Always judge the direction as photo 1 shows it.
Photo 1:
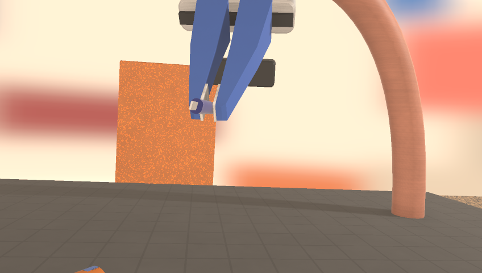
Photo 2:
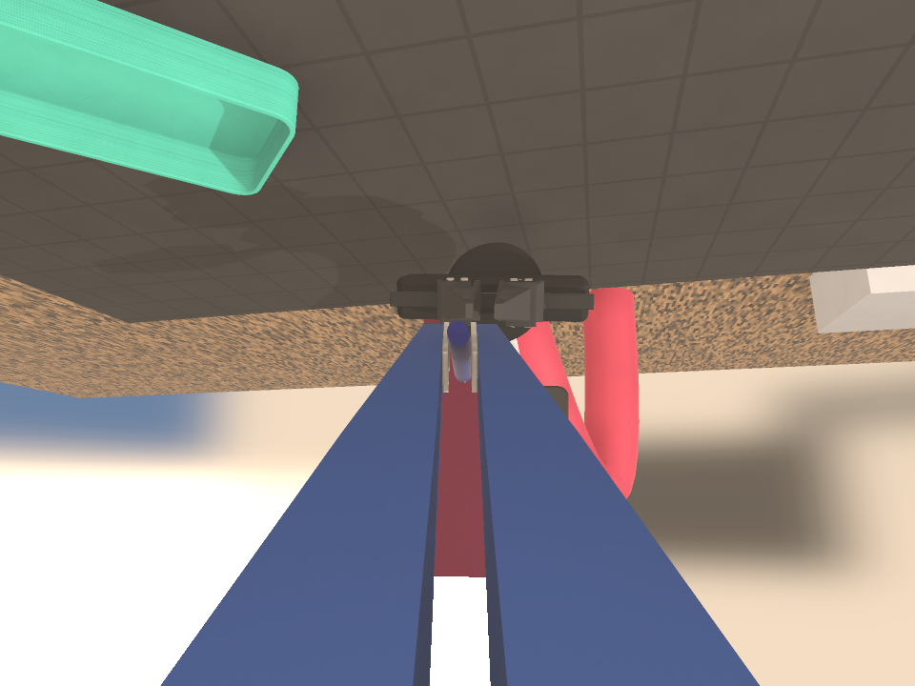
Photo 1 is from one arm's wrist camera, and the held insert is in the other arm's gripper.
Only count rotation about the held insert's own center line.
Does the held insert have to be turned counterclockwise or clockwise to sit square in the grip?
Counterclockwise
